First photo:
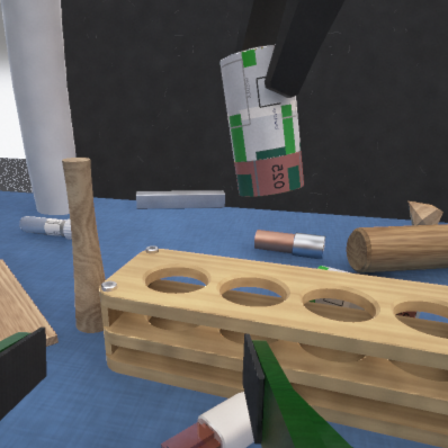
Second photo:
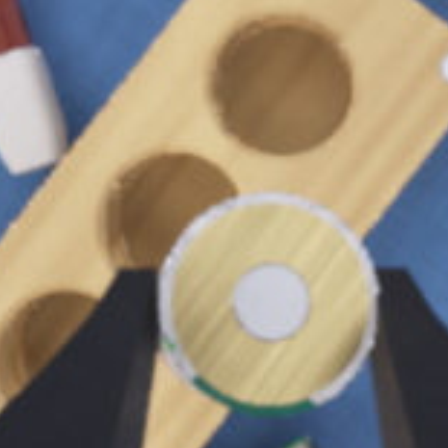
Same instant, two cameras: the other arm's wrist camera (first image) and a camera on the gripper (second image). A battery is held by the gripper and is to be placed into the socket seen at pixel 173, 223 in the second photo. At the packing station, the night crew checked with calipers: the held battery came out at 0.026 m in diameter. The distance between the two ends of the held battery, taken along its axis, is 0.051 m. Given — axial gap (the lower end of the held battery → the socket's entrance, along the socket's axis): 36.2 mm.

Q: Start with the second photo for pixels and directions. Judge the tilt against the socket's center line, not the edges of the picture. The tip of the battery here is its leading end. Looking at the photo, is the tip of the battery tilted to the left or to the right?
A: To the left.
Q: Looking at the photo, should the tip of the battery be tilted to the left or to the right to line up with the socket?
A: To the right.
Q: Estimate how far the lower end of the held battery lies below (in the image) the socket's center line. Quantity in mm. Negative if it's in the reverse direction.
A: 12.3
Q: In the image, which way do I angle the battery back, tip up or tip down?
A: Tip up
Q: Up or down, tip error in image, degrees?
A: Down 8.0°
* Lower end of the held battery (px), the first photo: (271, 190)
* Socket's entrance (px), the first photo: (253, 288)
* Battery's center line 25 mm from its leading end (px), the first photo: (263, 125)
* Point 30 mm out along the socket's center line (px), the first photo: (258, 216)
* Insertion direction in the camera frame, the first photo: [-0.01, 0.91, 0.41]
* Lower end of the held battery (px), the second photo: (233, 313)
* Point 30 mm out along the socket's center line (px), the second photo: (152, 231)
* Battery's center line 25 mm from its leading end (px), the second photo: (249, 308)
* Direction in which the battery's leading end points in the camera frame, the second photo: [-0.11, 0.19, 0.98]
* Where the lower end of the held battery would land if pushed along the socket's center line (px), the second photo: (246, 290)
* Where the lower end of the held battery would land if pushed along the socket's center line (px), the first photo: (264, 271)
